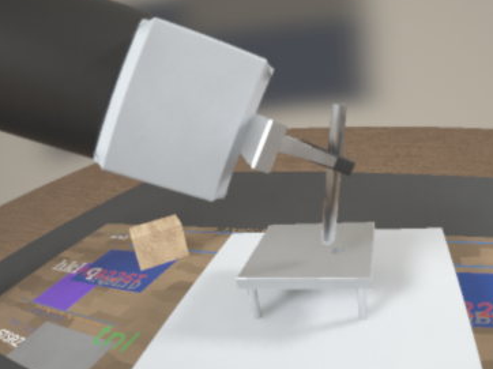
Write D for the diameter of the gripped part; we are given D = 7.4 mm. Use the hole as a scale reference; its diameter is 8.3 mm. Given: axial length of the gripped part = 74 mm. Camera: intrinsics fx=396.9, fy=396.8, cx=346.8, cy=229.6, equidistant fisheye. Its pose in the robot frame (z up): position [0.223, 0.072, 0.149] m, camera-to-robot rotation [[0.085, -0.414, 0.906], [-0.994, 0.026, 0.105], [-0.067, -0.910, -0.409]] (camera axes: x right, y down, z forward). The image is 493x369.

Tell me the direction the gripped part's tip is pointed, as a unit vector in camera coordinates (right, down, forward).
[-0.09, 0.92, 0.37]

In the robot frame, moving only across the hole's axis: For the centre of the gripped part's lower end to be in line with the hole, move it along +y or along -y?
-y

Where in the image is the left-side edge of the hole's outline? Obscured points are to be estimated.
(329, 251)

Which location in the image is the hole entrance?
(337, 250)

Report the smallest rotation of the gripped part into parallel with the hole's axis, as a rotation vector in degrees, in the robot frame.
[-9, -3, 0]

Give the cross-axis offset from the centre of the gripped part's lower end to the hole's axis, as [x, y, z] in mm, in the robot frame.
[8.6, -3.6, 0.0]

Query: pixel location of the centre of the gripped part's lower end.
(327, 244)

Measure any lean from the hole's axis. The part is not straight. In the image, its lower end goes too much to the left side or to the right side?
left

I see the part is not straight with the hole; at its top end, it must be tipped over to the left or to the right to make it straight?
It must be tipped to the left.

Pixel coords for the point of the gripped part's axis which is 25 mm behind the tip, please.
(331, 200)

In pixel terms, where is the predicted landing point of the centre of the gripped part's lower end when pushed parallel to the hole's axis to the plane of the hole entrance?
(328, 258)

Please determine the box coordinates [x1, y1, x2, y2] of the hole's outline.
[329, 247, 344, 254]

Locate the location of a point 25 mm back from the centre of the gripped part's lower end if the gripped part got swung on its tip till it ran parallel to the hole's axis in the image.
(323, 200)

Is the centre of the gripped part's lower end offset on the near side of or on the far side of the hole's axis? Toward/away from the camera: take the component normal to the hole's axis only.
Near side

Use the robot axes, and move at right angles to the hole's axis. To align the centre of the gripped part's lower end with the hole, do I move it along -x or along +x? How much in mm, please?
+x, 9 mm

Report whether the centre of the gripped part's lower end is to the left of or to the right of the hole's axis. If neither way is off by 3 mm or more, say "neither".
Left

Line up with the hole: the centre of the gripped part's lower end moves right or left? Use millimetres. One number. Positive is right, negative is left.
5
